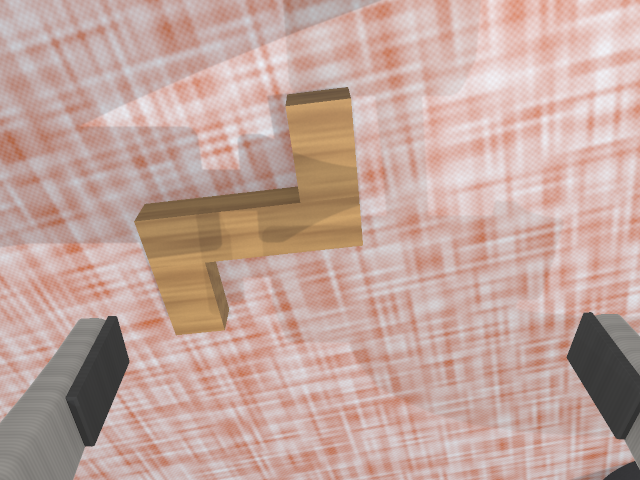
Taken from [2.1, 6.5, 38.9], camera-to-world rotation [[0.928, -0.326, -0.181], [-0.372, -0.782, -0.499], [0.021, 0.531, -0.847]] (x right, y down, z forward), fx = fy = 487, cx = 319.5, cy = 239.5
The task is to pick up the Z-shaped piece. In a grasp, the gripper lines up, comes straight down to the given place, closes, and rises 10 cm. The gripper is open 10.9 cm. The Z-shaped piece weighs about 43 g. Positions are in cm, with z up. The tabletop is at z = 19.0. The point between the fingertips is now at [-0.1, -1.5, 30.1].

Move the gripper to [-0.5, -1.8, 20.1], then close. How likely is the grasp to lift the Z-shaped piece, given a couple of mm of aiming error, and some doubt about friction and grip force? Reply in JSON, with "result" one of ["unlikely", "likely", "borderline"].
{"result": "likely"}

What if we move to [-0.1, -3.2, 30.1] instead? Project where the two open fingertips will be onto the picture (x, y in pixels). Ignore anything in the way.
[161, 383] and [580, 378]

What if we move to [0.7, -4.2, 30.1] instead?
[205, 399] and [613, 394]
